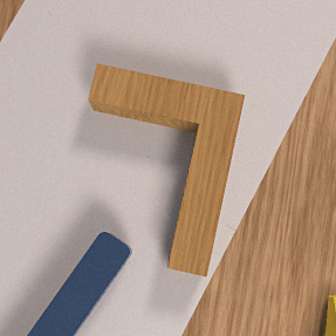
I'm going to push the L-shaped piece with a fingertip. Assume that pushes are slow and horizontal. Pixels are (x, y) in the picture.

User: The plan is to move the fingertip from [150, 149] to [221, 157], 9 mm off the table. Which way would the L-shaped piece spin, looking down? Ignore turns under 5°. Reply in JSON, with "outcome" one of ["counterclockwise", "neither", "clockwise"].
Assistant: {"outcome": "neither"}
